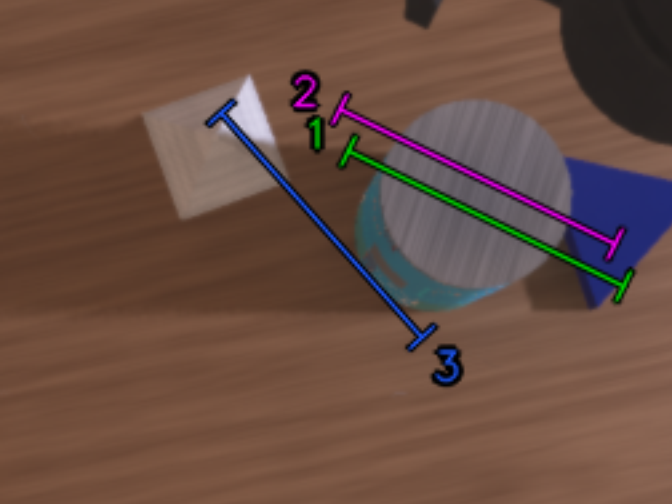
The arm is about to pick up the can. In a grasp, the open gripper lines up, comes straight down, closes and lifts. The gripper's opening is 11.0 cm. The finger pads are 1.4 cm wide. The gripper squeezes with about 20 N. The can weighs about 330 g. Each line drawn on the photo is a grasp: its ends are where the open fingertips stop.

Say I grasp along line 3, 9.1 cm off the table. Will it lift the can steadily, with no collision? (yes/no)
no
